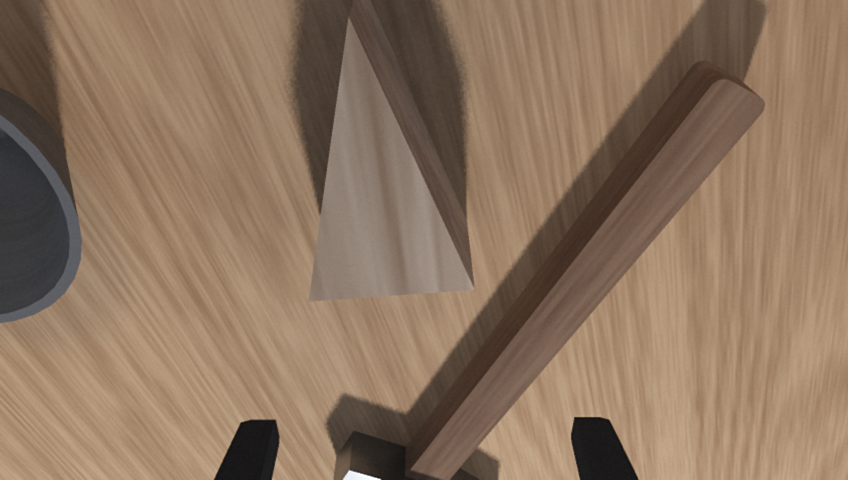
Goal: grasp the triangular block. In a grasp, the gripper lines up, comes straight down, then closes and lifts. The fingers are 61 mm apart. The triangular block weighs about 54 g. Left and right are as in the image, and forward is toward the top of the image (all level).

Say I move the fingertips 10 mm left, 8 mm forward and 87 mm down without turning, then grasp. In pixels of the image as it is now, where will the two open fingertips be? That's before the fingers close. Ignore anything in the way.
(293, 184) and (488, 182)

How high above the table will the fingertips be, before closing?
21 mm

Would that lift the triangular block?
Yes
